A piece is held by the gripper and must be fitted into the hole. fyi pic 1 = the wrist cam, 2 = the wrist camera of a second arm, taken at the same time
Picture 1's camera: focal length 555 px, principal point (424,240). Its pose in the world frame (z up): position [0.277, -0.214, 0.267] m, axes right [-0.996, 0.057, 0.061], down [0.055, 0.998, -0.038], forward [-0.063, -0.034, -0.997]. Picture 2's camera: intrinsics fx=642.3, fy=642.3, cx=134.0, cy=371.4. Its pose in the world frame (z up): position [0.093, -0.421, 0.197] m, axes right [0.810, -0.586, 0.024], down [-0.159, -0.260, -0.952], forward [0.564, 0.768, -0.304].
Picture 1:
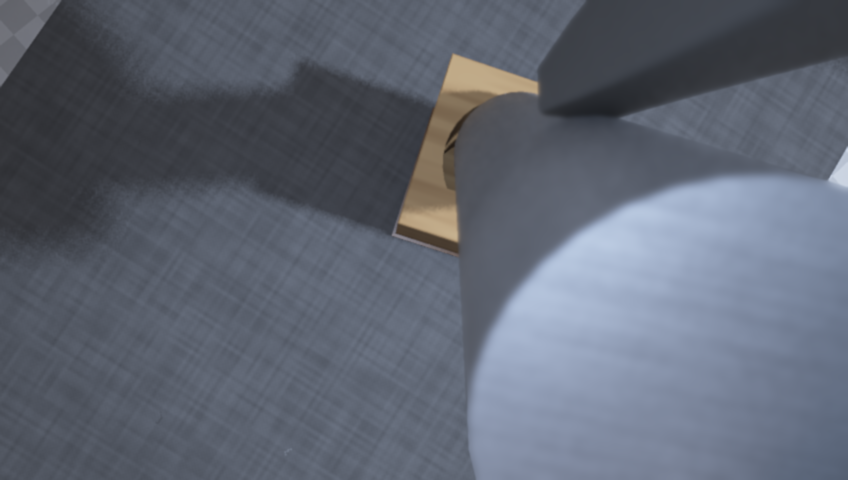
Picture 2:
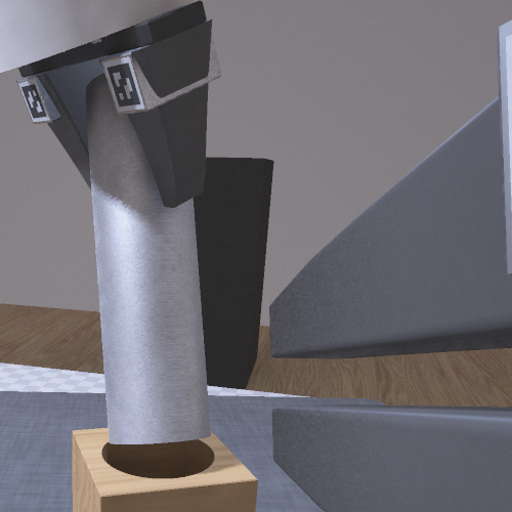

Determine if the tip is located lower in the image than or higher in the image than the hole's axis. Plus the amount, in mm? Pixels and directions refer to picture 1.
Higher, 1.6 mm
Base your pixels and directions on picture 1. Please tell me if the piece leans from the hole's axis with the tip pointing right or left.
Right
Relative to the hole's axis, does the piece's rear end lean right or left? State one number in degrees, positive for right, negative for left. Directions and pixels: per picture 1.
-6
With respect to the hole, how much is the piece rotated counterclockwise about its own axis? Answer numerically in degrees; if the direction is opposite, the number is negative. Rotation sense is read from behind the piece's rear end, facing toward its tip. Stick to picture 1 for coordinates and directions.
6
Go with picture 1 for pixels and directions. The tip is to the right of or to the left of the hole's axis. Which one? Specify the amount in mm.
Right, 0.5 mm
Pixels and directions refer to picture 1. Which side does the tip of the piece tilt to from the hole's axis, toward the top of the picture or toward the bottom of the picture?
Up
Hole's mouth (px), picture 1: (510,165)
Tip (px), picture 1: (516,156)
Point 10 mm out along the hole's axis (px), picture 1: (517,159)
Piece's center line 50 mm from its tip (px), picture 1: (542,190)
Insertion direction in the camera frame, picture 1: [-0.06, 0.04, 1.00]
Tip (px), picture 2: (159,439)
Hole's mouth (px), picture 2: (158,452)
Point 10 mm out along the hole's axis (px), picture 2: (158,429)
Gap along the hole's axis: 6.5 mm
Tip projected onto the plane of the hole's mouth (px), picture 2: (159,454)
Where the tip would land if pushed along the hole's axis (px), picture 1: (511,160)
